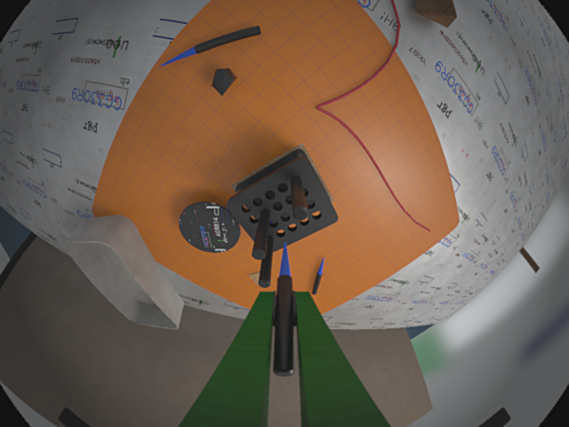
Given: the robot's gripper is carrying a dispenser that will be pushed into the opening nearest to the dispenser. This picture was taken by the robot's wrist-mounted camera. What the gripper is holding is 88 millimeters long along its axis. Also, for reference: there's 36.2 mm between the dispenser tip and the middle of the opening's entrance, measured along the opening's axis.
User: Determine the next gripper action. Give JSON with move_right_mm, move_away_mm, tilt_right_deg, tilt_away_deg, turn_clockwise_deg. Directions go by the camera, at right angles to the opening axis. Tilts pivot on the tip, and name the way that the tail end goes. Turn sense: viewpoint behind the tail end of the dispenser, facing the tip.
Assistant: {"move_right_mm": 0.0, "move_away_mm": 0.1, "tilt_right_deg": 0, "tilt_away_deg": 0, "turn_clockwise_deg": 0}
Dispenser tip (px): (285, 243)
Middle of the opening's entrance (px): (285, 217)
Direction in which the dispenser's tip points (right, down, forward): [0.01, -0.48, 0.88]
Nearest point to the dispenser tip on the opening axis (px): (285, 243)
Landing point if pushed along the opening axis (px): (285, 217)
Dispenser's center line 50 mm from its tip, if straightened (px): (285, 301)
